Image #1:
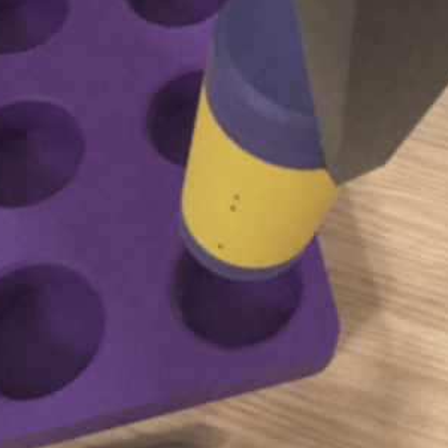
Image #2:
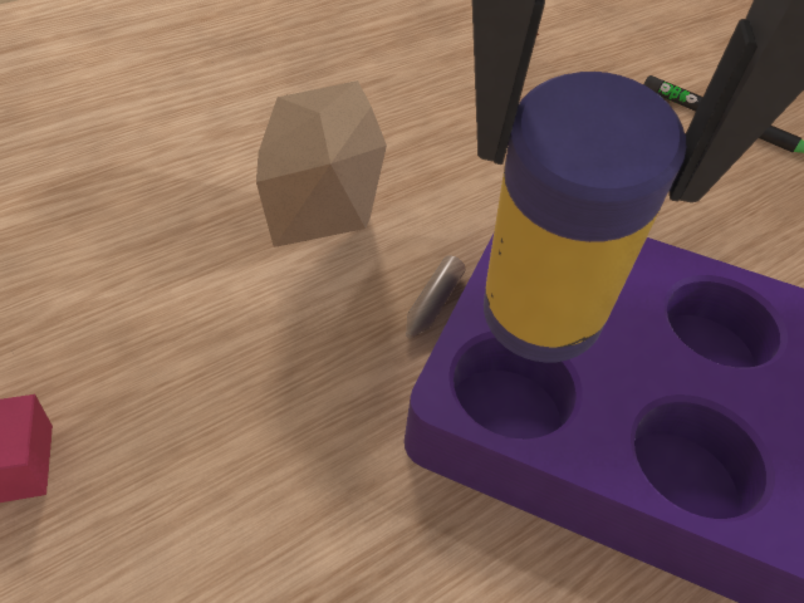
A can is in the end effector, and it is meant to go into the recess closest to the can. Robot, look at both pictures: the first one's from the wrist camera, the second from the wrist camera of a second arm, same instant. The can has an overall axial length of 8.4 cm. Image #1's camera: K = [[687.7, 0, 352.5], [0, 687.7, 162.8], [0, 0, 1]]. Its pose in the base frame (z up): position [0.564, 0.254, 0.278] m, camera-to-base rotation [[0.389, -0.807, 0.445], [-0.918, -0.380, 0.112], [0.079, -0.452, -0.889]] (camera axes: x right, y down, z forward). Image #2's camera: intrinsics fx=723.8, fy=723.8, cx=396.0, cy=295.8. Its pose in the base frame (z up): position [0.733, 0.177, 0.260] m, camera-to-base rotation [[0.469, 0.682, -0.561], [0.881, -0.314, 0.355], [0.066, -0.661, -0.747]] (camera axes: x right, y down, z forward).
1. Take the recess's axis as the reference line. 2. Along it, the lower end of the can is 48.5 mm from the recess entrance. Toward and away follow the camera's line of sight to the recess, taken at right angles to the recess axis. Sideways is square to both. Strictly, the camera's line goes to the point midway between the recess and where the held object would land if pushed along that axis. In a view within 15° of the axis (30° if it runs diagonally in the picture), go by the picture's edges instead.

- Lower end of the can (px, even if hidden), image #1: [245, 221]
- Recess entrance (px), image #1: [237, 279]
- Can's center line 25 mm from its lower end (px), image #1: [260, 182]
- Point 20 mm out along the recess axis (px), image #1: [233, 261]
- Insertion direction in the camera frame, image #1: [-0.08, 0.45, 0.89]
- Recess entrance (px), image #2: [515, 381]
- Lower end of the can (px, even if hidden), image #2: [542, 310]
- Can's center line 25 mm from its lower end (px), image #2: [555, 269]
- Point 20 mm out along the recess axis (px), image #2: [526, 349]
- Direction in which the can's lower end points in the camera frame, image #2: [0.03, 0.50, 0.87]
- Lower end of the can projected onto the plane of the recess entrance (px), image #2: [514, 395]
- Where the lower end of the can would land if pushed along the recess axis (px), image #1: [253, 272]

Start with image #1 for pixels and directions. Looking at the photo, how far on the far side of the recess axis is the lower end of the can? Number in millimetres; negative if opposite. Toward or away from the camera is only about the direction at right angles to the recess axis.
1.5

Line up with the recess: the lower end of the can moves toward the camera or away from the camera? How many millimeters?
1.5 mm toward

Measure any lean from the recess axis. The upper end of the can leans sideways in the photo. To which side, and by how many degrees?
Right, 12.7°

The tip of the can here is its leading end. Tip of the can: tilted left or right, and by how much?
Left by 12.7°

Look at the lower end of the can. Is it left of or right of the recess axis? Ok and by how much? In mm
5.9 mm right

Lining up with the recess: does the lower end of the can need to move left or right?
Left

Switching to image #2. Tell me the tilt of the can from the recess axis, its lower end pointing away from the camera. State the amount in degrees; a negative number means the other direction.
12.7

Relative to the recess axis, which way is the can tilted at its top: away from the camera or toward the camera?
Toward
